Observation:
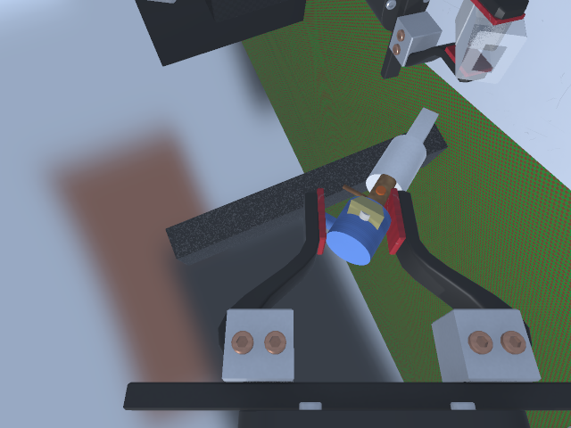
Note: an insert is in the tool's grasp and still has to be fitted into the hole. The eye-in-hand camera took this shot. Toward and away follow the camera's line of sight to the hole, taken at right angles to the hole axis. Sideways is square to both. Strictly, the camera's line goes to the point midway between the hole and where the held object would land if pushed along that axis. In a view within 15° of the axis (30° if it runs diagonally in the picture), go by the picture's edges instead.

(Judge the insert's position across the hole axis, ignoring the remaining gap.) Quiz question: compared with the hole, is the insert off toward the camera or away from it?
Away from it

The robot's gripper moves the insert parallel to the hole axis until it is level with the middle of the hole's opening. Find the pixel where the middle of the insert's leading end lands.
[428, 75]

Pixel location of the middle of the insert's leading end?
[426, 119]

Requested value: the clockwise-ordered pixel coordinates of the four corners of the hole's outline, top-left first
[485, 44], [507, 46], [491, 72], [471, 70]

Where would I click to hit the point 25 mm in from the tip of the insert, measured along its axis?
[397, 166]

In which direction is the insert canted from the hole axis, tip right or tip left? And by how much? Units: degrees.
20.1° right

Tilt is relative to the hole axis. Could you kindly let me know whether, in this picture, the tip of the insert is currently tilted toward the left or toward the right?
The tip is tilted toward the right.

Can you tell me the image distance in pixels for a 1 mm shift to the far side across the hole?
2.2

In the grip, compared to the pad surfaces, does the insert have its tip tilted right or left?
right

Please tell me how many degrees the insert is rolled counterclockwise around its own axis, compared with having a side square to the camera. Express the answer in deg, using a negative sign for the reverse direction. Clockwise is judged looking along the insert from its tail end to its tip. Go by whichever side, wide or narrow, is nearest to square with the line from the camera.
3.9

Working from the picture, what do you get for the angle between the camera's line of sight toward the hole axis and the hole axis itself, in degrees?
39.3

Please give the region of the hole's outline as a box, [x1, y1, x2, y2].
[471, 44, 507, 72]

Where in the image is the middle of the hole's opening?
[488, 59]

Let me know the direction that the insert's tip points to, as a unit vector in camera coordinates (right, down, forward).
[0.55, -0.75, 0.36]
